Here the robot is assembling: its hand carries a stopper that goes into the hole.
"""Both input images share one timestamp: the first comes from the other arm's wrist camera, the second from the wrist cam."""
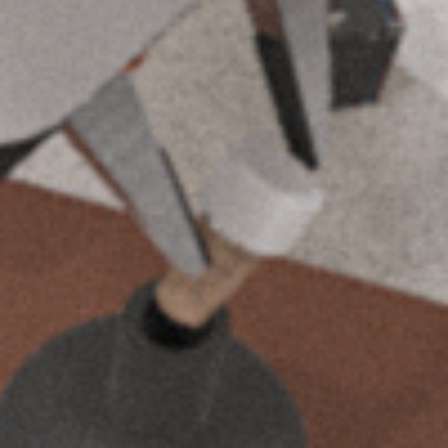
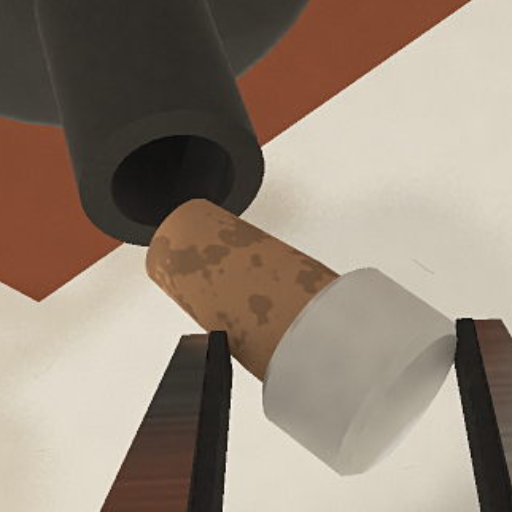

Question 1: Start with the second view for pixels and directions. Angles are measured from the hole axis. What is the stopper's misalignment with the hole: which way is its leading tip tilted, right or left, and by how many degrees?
Left, 32.2 degrees

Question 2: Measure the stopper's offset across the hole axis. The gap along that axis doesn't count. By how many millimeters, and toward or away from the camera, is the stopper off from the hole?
1.0 mm away from the camera.

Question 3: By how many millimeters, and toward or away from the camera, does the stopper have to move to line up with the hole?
1.0 mm toward the camera.

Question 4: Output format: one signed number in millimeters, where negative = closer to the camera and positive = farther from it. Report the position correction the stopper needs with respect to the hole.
-1.0

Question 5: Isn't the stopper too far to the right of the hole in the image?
No

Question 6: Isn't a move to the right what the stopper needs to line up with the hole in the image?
Yes

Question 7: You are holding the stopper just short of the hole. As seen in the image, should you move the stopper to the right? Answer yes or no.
Yes

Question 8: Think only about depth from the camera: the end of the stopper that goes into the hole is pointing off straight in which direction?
Toward the camera
